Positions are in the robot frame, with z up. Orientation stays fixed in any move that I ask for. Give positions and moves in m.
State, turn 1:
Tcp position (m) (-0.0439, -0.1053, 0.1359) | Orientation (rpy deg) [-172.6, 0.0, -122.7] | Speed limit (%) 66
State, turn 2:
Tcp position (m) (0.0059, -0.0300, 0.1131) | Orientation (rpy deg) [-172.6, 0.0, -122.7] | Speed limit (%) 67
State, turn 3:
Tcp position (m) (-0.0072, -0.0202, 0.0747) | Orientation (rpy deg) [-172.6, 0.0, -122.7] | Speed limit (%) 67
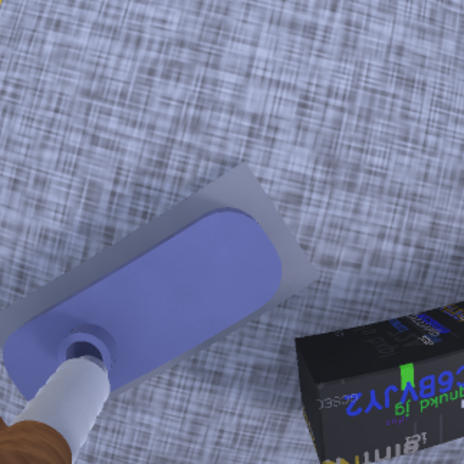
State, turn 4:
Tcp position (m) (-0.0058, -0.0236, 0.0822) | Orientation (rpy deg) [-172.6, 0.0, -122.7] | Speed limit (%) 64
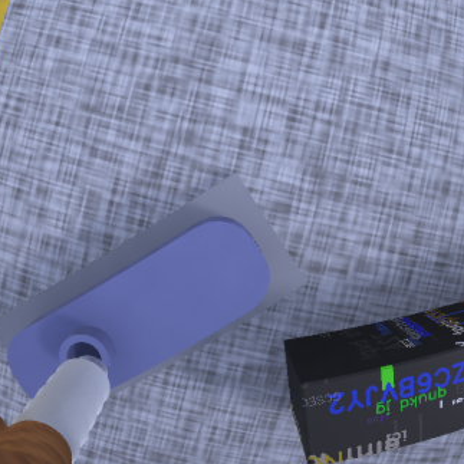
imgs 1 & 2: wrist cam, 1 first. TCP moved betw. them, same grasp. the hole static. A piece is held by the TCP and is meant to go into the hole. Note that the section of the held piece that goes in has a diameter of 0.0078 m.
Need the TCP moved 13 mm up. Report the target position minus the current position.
(0.0000, 0.0000, 0.0130)

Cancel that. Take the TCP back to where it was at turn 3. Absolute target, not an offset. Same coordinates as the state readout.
(-0.0072, -0.0202, 0.0747)
